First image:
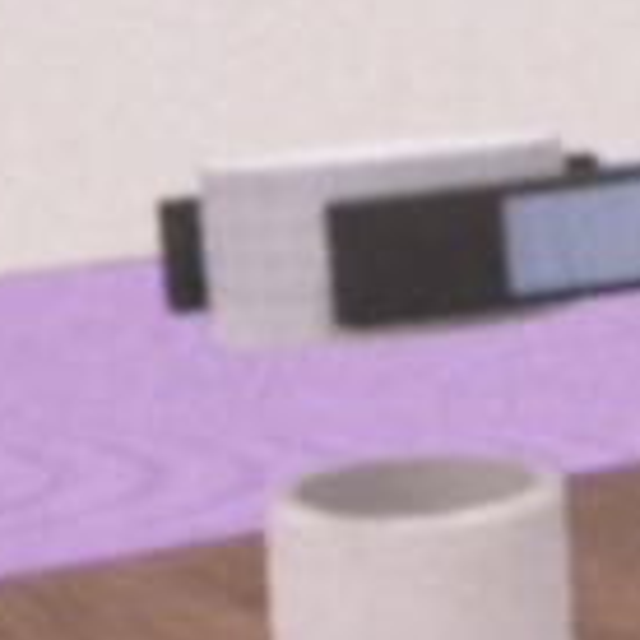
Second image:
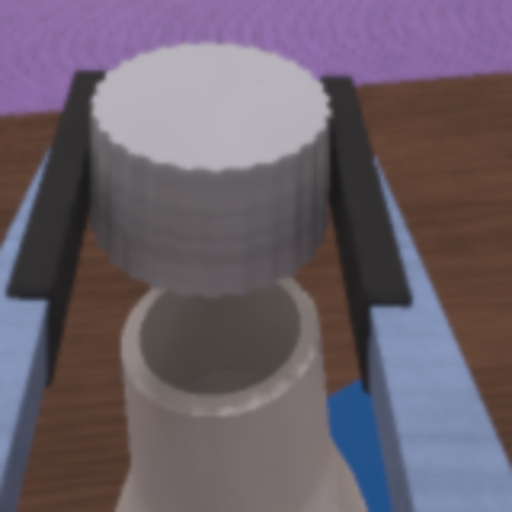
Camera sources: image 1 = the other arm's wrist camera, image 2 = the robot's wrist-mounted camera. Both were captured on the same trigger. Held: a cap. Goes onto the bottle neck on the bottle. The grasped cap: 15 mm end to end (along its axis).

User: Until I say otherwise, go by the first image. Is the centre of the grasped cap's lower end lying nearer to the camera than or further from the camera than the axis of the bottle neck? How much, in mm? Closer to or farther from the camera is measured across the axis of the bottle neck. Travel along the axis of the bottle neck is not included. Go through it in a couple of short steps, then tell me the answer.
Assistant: The first image: leading end at (395, 320), bottle neck at (415, 485)
The second image: leading end at (209, 209), bottle neck at (220, 326)
Let g be the gap along the axis, d the offset away from the first image's camera, and s the offset to the right in the first image
s ≈ -1.0 mm
In the first image it looks 14.3 mm out along the axis: 0.97 g + 0.24 d = 14.3
In the second image it looks 0.0 mm across the axis (right is positive): 0.87 d - 0.5 s = 0.0
Solving: g = 14.9 mm, d = -0.6 mm
Final answer: 0.6 mm nearer
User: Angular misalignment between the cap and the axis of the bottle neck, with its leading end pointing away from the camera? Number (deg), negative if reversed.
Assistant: -6
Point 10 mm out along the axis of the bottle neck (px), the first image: (409, 373)
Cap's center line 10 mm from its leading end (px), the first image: (385, 206)
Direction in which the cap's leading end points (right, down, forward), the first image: [0.09, 1.00, 0.03]
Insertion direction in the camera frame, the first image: [0.04, 0.99, 0.12]
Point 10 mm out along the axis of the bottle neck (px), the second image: (213, 251)
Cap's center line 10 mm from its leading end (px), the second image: (210, 134)
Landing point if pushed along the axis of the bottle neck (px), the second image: (219, 320)
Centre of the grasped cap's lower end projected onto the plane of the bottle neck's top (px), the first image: (404, 488)
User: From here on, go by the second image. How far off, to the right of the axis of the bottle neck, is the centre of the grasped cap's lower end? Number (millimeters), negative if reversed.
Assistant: 0.0
